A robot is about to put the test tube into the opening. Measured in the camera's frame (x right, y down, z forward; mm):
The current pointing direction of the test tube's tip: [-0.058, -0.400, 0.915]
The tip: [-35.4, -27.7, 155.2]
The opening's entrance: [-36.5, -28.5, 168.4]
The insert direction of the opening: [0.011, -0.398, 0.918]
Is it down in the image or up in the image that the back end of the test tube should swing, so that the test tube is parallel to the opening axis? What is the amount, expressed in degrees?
0°

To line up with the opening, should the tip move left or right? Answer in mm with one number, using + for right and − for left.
-1

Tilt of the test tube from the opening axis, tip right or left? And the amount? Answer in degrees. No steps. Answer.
left, 4°

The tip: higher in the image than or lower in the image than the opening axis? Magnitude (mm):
higher, 5 mm
